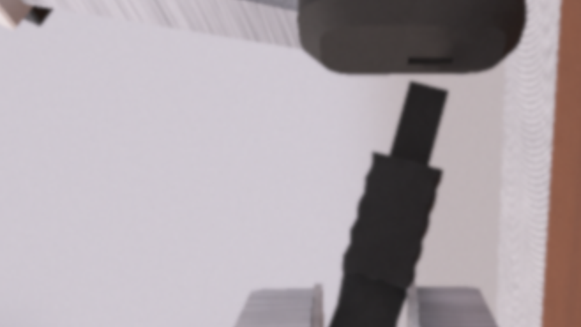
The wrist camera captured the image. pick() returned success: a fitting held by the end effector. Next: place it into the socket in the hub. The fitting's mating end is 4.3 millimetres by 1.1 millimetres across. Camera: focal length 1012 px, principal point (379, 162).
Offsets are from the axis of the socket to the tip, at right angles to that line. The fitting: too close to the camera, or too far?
Too far
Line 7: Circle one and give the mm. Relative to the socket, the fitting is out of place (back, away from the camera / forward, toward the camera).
Back, away from the camera, 1.7 mm
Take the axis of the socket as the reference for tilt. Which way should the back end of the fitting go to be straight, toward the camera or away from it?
Toward the camera, by 6°.
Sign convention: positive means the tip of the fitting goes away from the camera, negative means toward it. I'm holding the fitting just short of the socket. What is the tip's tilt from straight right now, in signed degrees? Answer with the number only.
-6
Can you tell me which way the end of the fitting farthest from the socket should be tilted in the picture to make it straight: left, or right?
Right
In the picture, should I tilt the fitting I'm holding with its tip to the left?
Yes
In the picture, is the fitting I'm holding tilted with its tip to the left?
No
